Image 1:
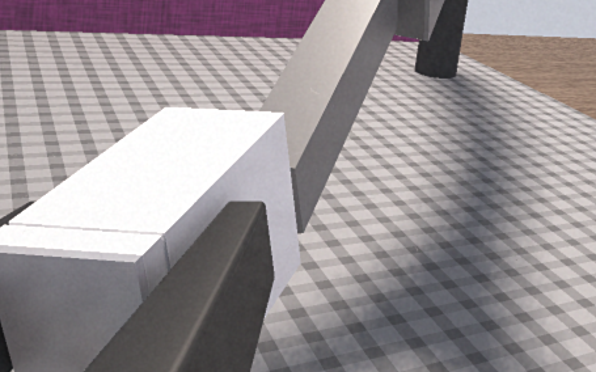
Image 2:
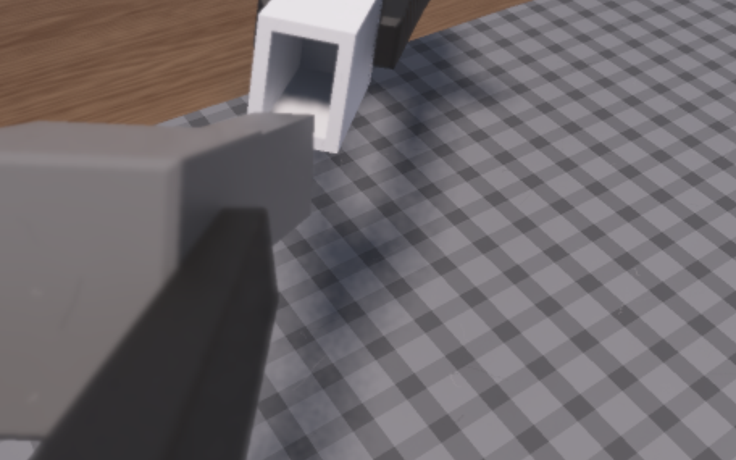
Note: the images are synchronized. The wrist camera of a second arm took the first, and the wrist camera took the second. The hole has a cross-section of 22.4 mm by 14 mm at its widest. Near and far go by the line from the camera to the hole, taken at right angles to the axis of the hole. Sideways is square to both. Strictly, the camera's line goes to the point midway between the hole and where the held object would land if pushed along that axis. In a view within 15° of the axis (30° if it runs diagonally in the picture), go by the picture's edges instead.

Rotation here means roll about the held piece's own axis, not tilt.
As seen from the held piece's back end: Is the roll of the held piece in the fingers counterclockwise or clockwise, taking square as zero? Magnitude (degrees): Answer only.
3 degrees clockwise

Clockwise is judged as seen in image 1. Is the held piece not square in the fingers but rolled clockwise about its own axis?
No

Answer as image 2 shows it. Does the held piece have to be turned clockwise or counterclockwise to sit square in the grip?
Counterclockwise
